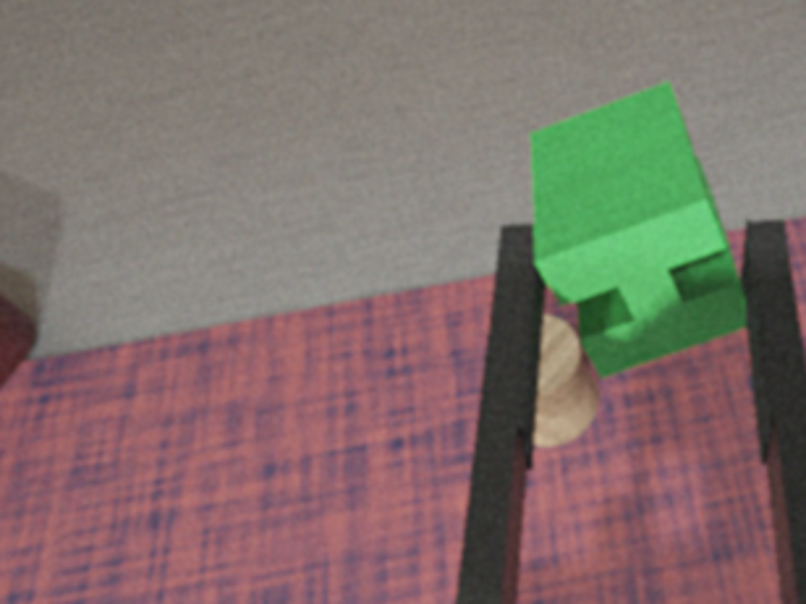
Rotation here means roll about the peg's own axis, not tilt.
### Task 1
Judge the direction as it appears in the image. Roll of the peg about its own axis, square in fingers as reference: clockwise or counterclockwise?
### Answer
counterclockwise
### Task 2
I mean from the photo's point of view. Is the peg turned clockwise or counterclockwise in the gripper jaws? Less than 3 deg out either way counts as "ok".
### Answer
counterclockwise
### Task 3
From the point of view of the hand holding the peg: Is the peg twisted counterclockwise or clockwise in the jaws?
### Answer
counterclockwise
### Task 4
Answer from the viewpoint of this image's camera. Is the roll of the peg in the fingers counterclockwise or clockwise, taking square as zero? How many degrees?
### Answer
counterclockwise, 19 deg
